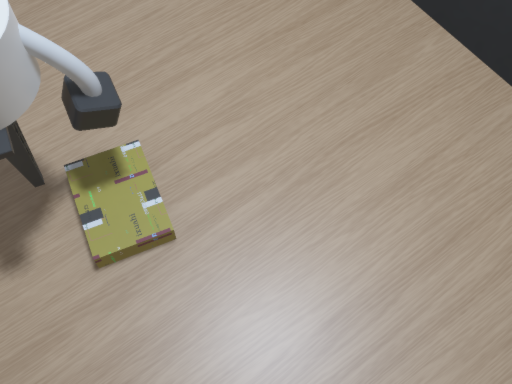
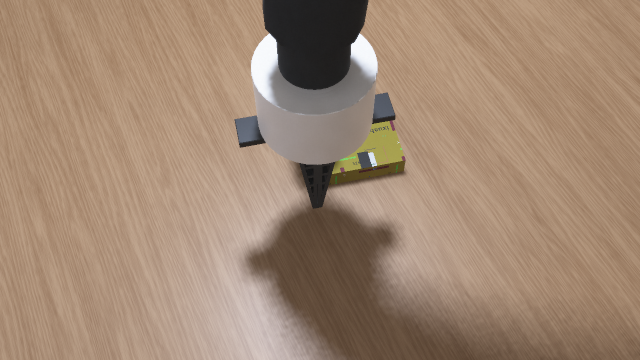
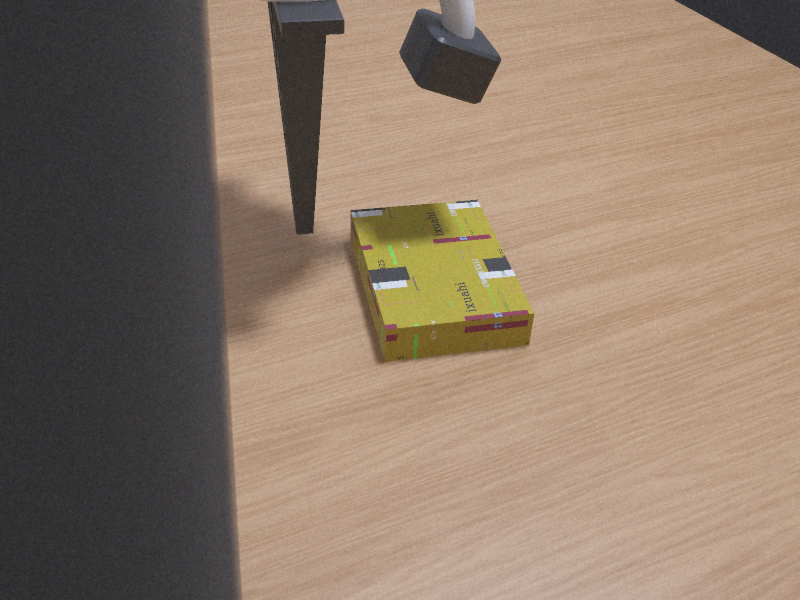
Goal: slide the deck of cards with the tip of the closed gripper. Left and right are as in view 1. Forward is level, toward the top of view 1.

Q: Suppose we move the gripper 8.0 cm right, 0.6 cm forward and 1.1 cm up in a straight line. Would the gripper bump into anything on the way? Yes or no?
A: Yes
